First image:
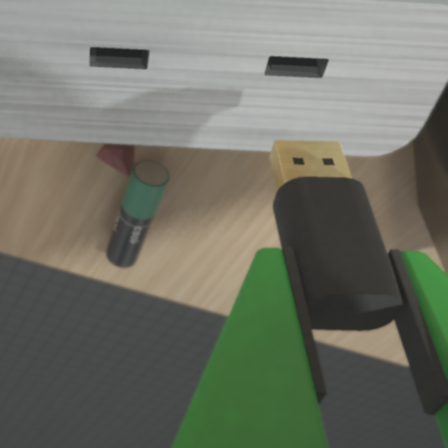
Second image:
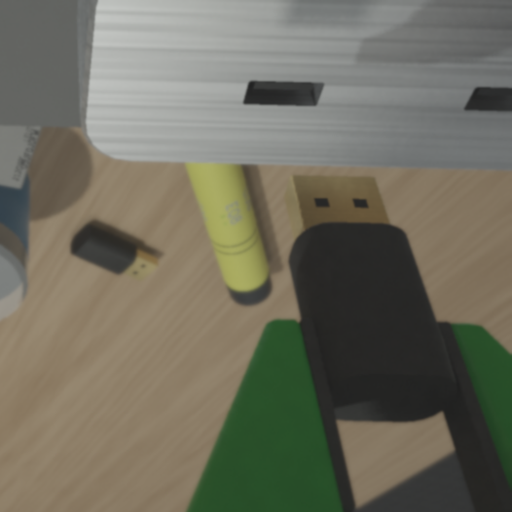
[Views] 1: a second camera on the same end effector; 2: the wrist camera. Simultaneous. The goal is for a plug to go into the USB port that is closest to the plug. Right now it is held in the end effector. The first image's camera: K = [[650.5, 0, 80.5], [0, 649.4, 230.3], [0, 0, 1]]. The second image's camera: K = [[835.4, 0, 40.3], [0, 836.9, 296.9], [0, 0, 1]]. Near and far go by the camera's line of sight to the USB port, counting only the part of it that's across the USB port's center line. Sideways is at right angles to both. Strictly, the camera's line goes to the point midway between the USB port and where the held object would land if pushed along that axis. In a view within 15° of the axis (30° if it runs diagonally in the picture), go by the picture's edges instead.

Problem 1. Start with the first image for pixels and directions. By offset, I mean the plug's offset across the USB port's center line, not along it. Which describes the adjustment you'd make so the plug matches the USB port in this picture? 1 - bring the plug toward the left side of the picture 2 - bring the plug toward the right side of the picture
2

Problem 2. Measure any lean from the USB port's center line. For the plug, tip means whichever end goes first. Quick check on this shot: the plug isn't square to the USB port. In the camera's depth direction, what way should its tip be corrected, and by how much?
Away from the camera, 2°

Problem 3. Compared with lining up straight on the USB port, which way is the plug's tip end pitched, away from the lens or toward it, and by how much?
Toward the lens, 2°

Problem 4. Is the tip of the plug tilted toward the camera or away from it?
toward

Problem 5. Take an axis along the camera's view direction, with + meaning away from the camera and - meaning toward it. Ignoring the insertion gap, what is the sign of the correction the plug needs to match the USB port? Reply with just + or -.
-

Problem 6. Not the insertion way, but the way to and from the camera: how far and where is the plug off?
1 mm too far from the camera
